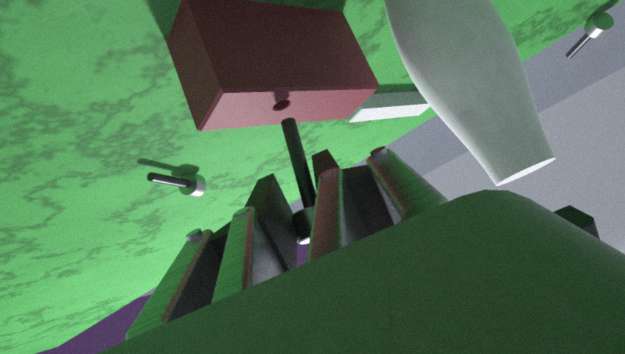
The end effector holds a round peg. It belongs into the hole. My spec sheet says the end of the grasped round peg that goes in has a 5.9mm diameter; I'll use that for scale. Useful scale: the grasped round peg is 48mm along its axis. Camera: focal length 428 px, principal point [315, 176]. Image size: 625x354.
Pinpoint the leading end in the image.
[287, 120]
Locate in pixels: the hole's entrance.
[281, 105]
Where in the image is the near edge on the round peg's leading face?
[286, 117]
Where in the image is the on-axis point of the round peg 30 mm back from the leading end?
[307, 192]
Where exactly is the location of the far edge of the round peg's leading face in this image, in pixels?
[288, 123]
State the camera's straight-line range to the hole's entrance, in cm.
17.1 cm
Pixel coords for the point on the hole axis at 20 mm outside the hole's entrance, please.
[300, 149]
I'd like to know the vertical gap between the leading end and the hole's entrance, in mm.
5.9 mm
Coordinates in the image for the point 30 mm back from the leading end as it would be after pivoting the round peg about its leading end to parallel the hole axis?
[316, 188]
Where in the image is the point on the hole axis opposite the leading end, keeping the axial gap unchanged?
[287, 118]
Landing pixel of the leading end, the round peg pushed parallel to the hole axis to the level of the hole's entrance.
[282, 107]
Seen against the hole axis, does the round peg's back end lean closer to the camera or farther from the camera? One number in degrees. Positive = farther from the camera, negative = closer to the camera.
1
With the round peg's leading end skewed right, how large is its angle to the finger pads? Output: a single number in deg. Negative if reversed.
7
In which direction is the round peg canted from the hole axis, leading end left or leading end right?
right
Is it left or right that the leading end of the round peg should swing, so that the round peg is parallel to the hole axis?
left
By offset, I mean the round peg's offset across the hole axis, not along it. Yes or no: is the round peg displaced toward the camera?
No
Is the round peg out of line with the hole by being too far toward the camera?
No
